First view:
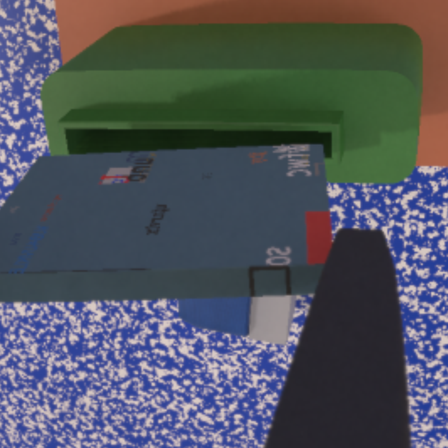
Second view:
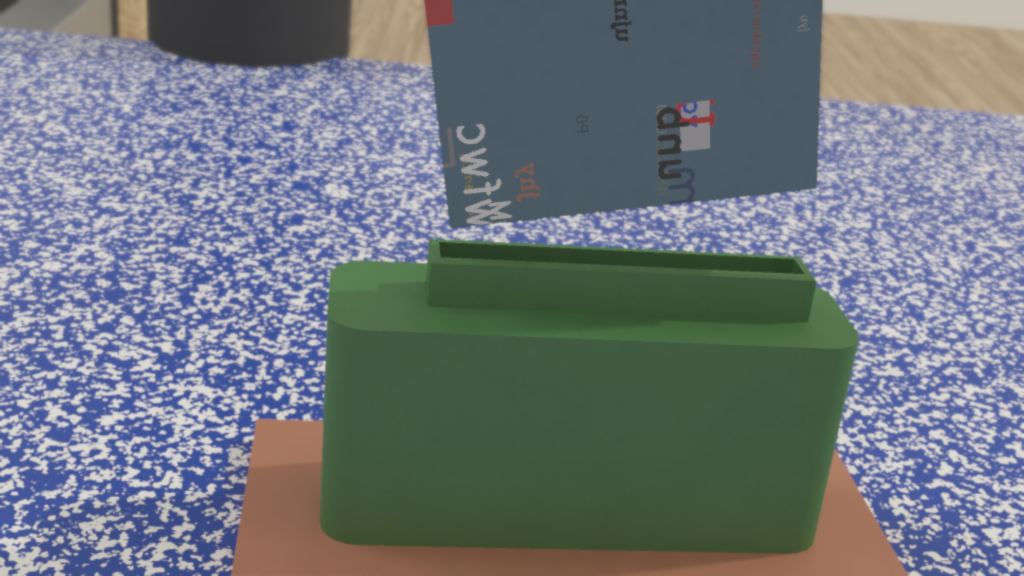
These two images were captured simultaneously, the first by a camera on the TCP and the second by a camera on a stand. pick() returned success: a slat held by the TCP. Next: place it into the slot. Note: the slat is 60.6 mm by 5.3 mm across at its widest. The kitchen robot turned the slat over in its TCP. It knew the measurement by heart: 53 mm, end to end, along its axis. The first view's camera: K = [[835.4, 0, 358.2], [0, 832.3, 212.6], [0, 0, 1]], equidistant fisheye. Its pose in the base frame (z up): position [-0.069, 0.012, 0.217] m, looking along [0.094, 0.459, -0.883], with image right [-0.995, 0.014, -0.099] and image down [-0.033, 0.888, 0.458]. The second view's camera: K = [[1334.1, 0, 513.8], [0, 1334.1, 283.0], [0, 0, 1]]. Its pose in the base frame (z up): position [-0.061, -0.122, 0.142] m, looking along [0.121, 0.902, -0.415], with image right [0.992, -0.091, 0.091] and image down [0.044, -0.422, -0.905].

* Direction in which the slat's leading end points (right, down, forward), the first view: [-0.07, -0.41, 0.91]
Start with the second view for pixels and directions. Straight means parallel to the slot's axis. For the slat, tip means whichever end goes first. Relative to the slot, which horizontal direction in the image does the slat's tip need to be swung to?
Left
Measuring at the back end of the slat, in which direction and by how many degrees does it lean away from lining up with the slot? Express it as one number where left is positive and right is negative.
+9°
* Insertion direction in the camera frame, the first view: [0.10, -0.46, 0.88]
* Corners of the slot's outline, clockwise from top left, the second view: [438, 241], [794, 258], [805, 274], [440, 257]
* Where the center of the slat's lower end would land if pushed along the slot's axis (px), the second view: [624, 258]
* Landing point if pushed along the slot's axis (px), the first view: [191, 142]
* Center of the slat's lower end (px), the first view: [178, 161]
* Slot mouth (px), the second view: [622, 258]
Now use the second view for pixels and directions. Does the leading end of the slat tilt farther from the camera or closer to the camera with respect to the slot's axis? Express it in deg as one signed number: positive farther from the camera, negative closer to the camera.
5
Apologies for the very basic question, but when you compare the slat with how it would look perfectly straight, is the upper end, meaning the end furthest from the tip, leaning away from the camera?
No
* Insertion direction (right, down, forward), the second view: [-0.09, 0.91, 0.41]
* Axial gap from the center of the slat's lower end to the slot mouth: 10.1 mm
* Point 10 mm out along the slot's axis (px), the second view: [630, 202]
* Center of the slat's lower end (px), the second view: [631, 202]
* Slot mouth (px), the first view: [192, 142]
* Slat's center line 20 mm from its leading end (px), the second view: [627, 87]
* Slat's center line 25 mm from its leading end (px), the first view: [161, 210]
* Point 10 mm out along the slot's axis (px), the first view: [179, 161]
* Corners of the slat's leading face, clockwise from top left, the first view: [39, 156], [322, 143], [323, 167], [42, 179]
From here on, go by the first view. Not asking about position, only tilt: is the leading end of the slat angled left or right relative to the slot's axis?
Left
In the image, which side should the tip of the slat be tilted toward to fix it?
Right
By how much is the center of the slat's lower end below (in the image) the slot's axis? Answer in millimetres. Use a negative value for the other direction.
0.0
